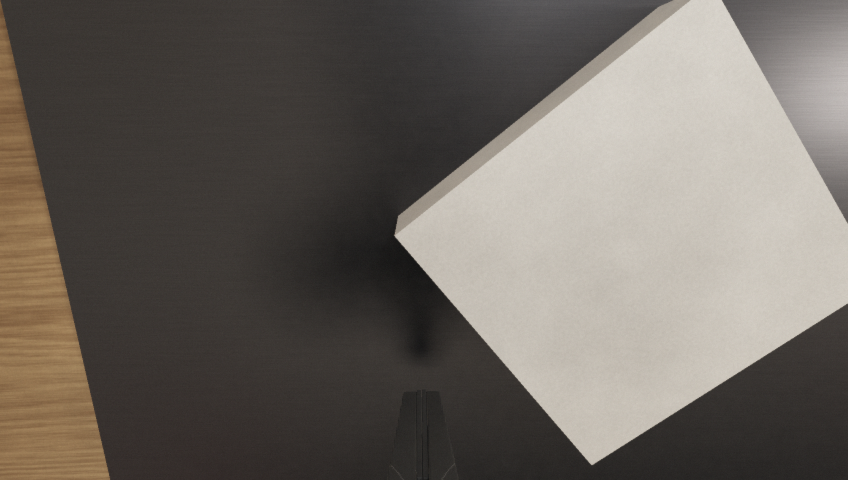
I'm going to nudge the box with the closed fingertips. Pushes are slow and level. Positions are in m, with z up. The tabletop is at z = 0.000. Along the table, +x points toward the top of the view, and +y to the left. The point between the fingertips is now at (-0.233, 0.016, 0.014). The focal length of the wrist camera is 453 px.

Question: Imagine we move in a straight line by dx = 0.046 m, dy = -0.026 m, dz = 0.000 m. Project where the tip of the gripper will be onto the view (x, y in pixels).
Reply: (512, 258)

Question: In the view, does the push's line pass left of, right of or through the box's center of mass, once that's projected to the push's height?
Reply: Left of it

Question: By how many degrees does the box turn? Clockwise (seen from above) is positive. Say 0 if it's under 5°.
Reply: 16

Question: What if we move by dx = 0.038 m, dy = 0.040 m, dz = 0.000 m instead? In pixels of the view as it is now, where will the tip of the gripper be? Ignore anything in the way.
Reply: (280, 286)

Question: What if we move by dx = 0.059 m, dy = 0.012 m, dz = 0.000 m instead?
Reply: (375, 212)
